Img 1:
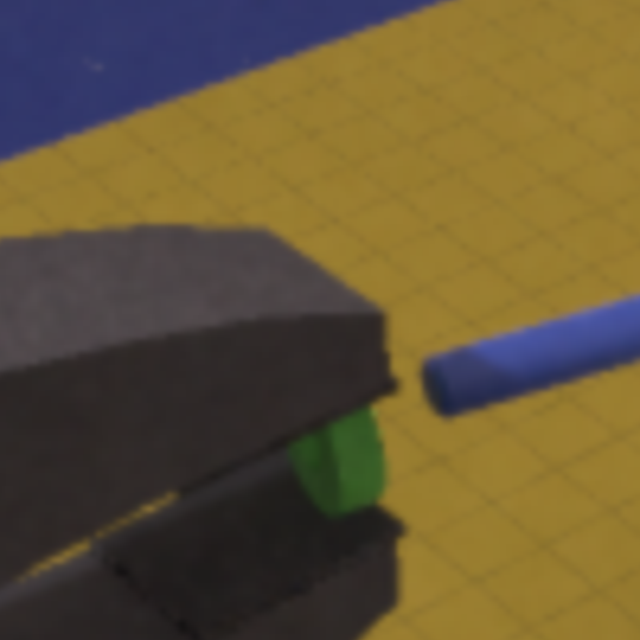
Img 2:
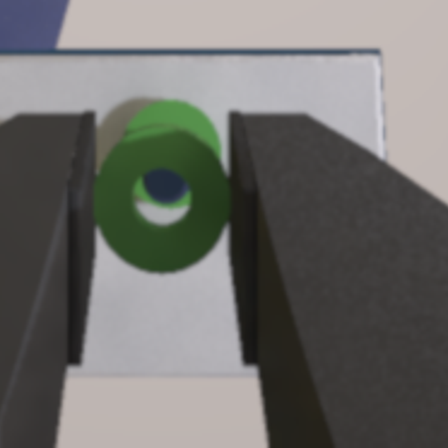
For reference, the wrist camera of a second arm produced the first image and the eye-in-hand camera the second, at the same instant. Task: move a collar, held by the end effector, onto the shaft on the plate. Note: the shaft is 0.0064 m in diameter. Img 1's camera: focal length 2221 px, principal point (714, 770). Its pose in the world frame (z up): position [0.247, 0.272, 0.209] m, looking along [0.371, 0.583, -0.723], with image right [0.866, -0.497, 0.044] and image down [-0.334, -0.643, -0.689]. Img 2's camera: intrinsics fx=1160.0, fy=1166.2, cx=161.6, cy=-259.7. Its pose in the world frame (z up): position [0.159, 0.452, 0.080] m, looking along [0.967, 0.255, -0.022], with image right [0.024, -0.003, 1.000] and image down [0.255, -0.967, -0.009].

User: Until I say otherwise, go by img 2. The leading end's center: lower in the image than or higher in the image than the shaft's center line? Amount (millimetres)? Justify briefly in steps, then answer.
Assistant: Leading end at (162, 193), shaft at (166, 178)
Gap along the axis ≈ 8.7 mm
Pushed straight on, it lands at (164, 185)
Its miss has a component of 6.7 px toward the bottom of the picture
Scale that way ≈ 8.42 px/mm
Offset = 6.7 / 8.42 = 0.8 mm
So: 0.8 mm lower
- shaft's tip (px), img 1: (430, 390)
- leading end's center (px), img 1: (351, 421)
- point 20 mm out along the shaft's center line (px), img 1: (237, 447)
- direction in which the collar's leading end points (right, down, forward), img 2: [0.03, 0.23, 0.97]
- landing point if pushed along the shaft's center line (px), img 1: (434, 396)
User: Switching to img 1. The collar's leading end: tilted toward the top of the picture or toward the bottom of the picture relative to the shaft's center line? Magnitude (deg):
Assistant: 2° up
